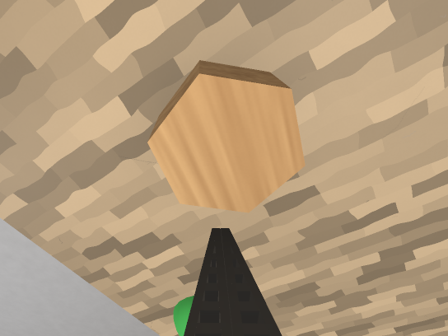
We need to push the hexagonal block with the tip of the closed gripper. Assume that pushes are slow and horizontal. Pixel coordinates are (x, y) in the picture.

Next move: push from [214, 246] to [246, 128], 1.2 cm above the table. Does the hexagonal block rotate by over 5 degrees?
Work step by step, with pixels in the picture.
In the picture, it goes mostly up.
The center of mass is at [224, 138].
The push's line passes right of the center of mass.
Pushing up, right of the center of mass, turns it counterclockwise.
Answer: Yes
